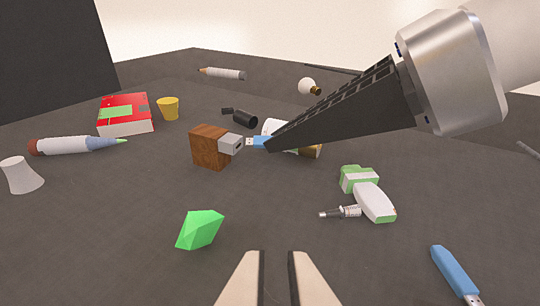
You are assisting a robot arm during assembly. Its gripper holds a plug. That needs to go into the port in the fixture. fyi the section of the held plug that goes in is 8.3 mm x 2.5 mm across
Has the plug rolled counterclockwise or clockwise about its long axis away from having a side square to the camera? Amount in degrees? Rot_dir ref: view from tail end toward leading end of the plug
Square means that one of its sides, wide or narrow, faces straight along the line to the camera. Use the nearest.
Can't tell exactly from this view: probably between 61° clockwise and 11° clockwise. A closer look or another angle would help.
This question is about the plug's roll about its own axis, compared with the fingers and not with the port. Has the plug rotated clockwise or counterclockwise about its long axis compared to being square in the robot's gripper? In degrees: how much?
Hard to tell from this view: probably between 13° clockwise and 38° counterclockwise. A closer look or another angle would help.
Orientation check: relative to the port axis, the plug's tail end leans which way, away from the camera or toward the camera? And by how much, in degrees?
Hard to tell from this view: somewhere between 5° toward and 24° away. A closer look or another angle would help.
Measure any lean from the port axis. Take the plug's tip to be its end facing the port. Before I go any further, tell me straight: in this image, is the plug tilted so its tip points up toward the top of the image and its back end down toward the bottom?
No
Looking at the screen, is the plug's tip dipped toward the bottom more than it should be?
Yes
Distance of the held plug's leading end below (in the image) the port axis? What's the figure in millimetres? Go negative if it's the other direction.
-5
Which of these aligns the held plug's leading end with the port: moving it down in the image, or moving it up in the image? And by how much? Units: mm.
down, 5 mm
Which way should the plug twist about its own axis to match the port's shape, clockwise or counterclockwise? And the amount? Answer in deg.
Can't tell exactly from this view: somewhere between 71° clockwise and 20° clockwise. A closer look or another angle would help.
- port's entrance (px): (238, 145)
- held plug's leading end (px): (245, 141)
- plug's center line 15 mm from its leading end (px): (262, 141)
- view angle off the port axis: 63°
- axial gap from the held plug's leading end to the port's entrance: 7 mm
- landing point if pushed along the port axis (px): (238, 139)
